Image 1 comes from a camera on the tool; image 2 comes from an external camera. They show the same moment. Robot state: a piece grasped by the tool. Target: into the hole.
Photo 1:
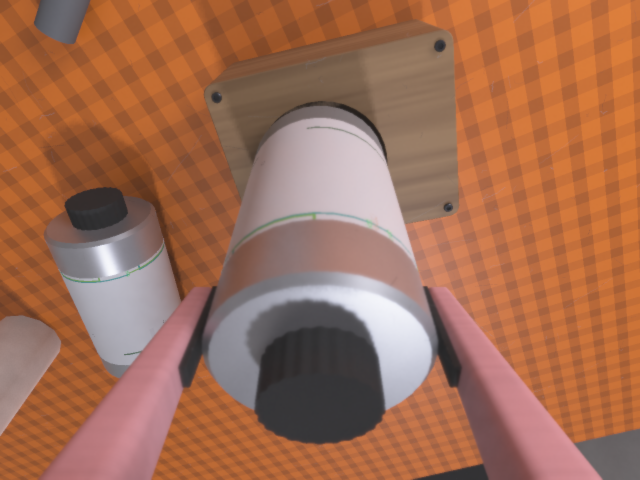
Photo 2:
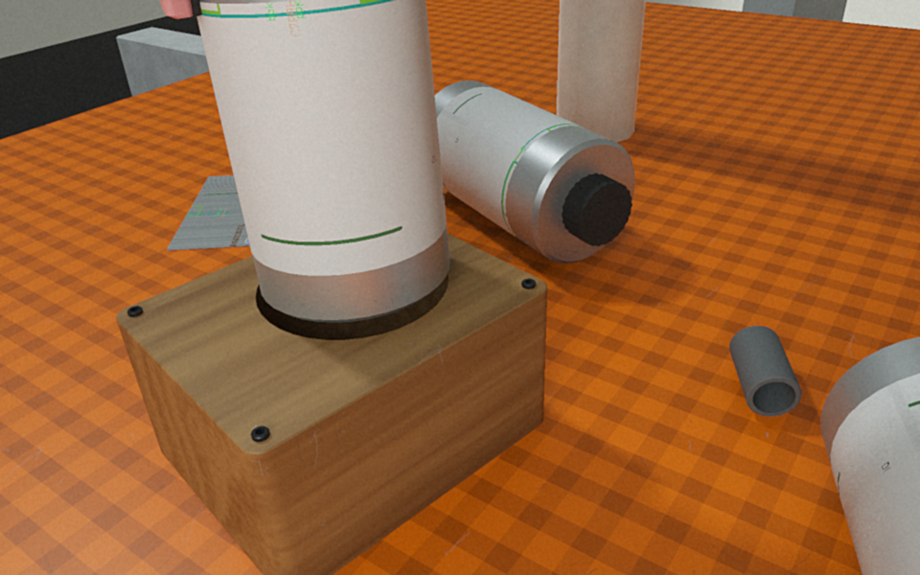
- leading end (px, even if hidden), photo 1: (319, 168)
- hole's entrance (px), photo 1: (322, 167)
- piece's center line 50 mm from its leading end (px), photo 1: (319, 232)
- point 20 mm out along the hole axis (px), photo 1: (323, 185)
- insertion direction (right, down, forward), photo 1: [0.00, -0.54, 0.84]
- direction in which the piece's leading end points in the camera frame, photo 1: [0.00, -0.60, 0.80]
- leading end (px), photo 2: (356, 276)
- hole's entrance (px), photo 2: (352, 283)
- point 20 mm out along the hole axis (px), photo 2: (345, 225)
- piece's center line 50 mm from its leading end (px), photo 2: (331, 116)
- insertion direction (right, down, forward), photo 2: [0.04, 0.84, 0.54]
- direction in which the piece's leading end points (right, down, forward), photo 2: [0.08, 0.87, 0.48]
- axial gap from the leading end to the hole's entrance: 2.2 mm
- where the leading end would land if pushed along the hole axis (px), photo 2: (357, 282)
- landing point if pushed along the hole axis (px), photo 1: (319, 166)
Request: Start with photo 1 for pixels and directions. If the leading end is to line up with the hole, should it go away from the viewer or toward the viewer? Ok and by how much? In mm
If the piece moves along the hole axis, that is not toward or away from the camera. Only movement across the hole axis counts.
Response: away, 0.5 mm
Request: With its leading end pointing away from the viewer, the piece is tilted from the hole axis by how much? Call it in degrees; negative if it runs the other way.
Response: -4
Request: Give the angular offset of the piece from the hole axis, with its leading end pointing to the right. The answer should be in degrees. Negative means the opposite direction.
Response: 0
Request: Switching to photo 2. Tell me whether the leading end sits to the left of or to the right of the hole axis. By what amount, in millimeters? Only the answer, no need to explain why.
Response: right, 1.4 mm
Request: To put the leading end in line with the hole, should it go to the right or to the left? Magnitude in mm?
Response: left, 1.4 mm
